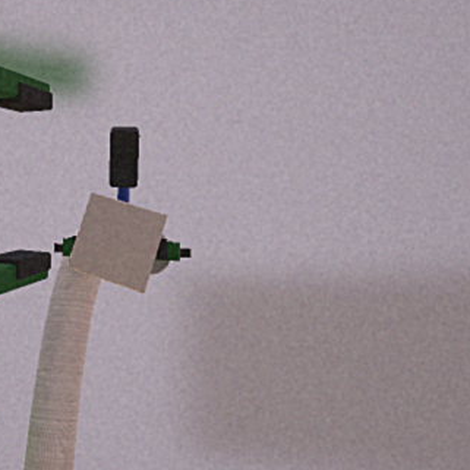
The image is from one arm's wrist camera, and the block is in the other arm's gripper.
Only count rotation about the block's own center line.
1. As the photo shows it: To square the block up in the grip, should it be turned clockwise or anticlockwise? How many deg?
Anticlockwise, 16 deg

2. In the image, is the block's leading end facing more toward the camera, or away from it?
Toward
